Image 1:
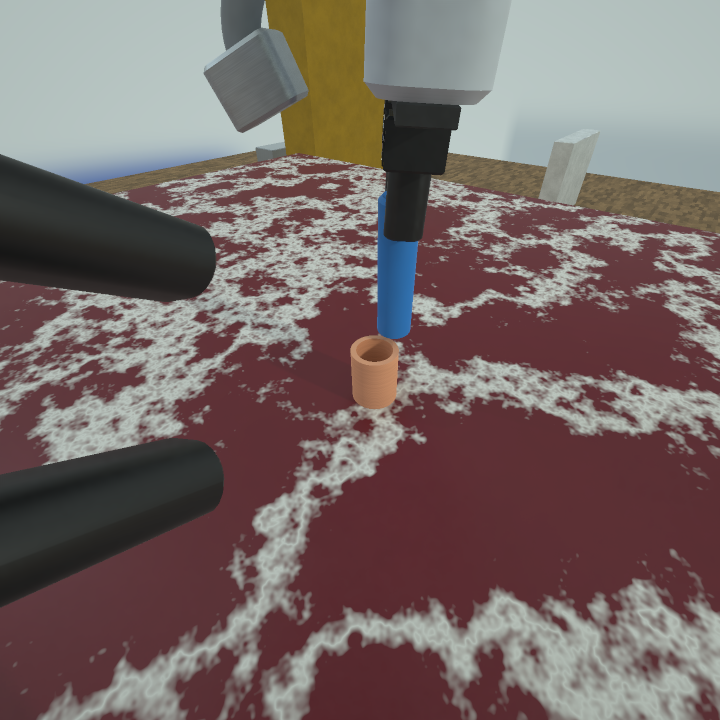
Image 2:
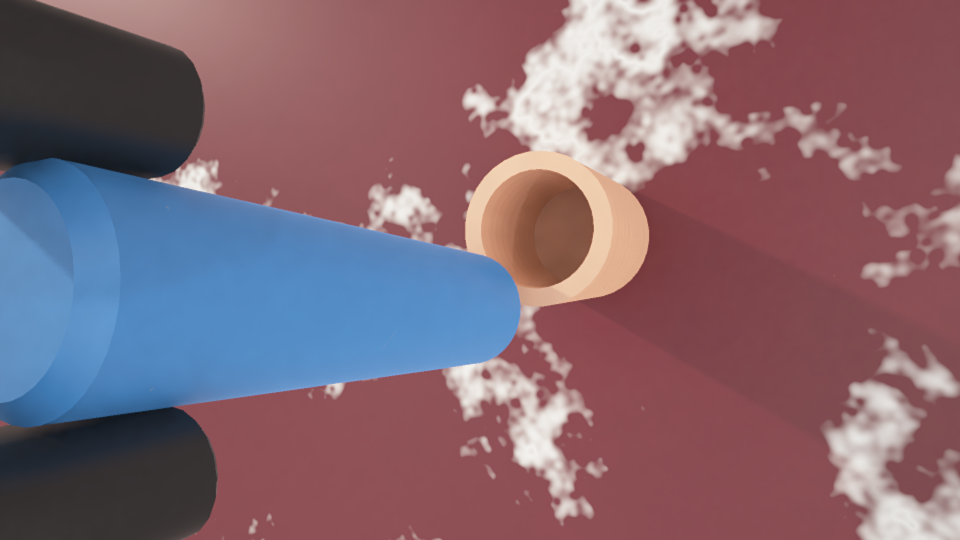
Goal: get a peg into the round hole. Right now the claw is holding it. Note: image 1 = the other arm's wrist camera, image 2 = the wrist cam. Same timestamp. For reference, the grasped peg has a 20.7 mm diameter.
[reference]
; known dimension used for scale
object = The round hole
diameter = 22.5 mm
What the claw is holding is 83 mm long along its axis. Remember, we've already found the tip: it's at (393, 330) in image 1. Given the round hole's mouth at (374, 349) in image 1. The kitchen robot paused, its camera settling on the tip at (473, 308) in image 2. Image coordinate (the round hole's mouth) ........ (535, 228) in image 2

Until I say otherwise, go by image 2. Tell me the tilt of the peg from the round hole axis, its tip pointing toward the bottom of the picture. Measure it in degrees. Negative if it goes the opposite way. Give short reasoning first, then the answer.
Tip at (473, 308)
50 mm back along its center line: (297, 301)
If it were straight, that would be at (297, 333)
The difference has a component of 32.1 px toward the top of the picture
At about 8.35 px/mm, that's 32.1 / 8.35 = 3.8 mm
Its rear end leans asin(3.8 / 50) = 4° that way, so its tip points toward the bottom of the picture
Final answer: 4
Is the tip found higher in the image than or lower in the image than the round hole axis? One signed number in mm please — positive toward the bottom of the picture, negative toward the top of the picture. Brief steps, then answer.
Tip at (473, 308), round hole at (535, 228)
Gap along the axis ≈ 4.1 mm
Pushed straight in, it lands at (482, 307)
Its miss has a component of 78.2 px toward the bottom of the picture
Scale that way ≈ 5.2 px/mm
Offset = 78.2 / 5.2 = 15.0 mm
Final answer: 15.0
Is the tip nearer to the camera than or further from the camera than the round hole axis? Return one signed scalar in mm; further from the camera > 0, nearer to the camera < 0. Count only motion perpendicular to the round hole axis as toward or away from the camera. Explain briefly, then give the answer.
Image 2: tip at (473, 308), round hole at (535, 228)
Image 1: tip at (393, 330), round hole at (374, 349)
Let g be the gap along the axis, d the offset away from image 2's camera, and s the offset downward in image 2
s ≈ 15.0 mm
In image 2 it looks 9.1 mm out along the axis: 0.34 g + 0.93 d - 0.17 s = 9.1
In image 1 it looks 12.2 mm out along the axis: 0.78 g - 0.03 d + 0.63 s = 12.2
Solving: g = 4.0 mm, d = 11.1 mm
Final answer: 11.1
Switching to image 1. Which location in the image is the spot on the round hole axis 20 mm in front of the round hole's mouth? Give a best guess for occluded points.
(374, 322)
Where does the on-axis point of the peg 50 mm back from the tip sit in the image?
(397, 258)
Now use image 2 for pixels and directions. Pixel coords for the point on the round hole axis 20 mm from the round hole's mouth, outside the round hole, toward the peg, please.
(493, 222)
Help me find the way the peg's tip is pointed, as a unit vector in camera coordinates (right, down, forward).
[0.41, 0.07, 0.91]
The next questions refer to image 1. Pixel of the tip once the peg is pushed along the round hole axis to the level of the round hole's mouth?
(393, 335)
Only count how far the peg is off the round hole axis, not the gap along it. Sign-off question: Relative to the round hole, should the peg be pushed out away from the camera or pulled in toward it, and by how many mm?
In toward the camera, 14.8 mm
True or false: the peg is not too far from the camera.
False
